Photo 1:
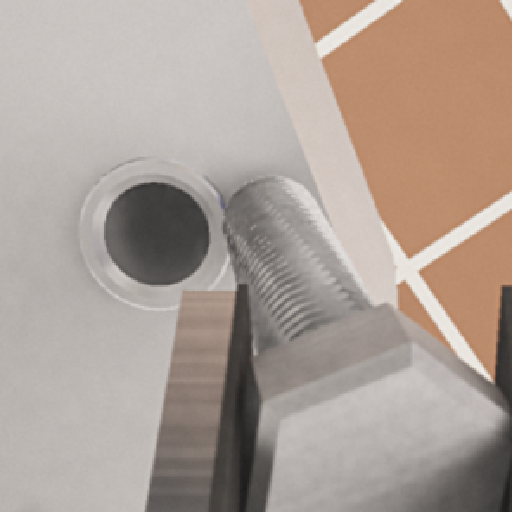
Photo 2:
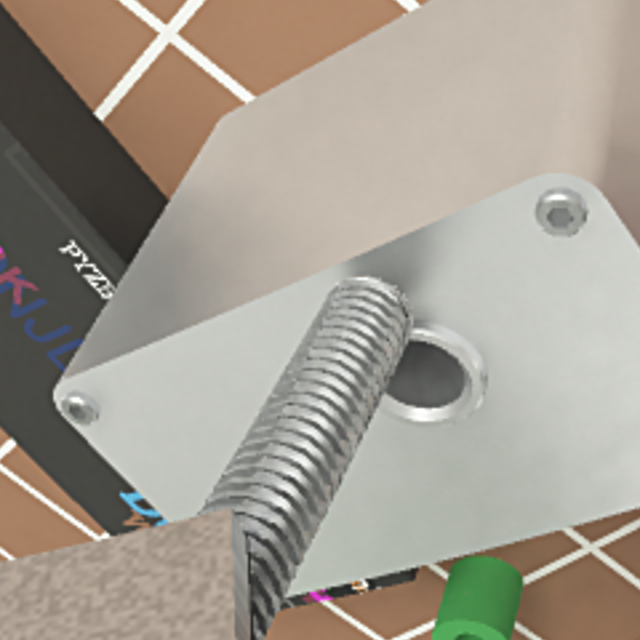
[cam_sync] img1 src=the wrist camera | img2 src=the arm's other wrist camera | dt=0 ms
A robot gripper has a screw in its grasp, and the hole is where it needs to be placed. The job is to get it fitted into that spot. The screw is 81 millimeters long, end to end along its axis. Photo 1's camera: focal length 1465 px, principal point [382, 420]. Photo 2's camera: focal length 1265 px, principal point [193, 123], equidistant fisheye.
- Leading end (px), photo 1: [270, 222]
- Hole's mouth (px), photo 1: [155, 237]
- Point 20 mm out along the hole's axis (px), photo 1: [129, 278]
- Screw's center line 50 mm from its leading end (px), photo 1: [327, 354]
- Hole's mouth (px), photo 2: [416, 381]
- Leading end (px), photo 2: [370, 313]
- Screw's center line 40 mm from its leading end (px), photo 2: [266, 509]
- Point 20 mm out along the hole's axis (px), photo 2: [381, 490]
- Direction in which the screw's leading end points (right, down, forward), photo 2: [0.38, -0.39, 0.84]
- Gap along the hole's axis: 2.1 mm
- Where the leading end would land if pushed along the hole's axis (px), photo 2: [374, 303]
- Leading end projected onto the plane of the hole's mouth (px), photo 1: [271, 219]
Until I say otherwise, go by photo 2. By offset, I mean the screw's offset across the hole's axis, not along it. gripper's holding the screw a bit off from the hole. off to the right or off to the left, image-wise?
to the left
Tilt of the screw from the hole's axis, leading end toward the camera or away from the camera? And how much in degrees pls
Away, 8.9°
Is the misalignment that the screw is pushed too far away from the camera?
No
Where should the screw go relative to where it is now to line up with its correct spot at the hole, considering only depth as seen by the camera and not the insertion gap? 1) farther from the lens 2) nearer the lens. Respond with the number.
1
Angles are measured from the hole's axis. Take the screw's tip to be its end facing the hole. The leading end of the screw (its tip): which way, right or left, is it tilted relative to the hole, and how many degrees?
Right, 3.7°
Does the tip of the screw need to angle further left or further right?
Further left
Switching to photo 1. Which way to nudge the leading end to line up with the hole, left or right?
Left
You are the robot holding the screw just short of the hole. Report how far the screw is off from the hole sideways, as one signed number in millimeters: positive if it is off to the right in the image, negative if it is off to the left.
+14.2 mm
